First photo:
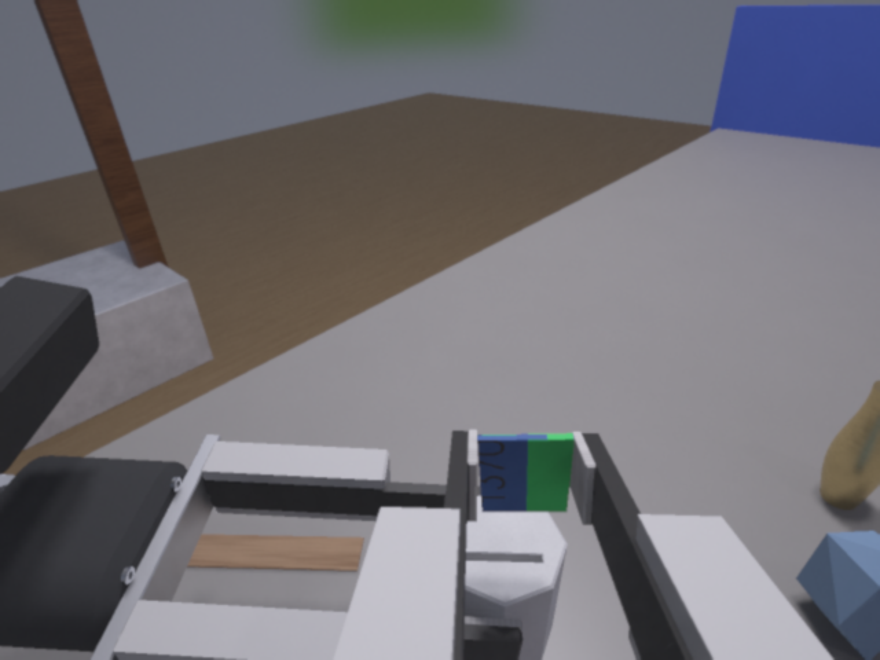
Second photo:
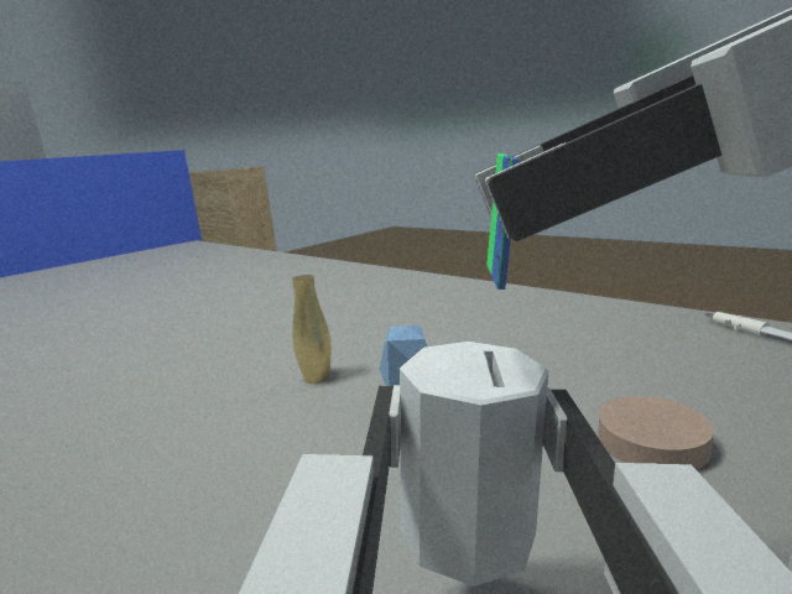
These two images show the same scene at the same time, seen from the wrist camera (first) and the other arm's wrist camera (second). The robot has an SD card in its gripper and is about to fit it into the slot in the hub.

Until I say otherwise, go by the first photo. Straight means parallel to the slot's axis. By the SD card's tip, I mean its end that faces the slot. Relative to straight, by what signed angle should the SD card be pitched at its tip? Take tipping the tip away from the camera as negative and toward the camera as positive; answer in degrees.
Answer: +3.0°

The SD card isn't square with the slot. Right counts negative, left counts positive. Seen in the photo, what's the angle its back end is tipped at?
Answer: 2.6°

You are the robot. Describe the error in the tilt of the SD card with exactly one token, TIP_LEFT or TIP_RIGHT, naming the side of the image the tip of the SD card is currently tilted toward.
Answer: TIP_RIGHT

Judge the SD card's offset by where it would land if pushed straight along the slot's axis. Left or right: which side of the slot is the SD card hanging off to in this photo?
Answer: right

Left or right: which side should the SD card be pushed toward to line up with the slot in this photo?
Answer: left
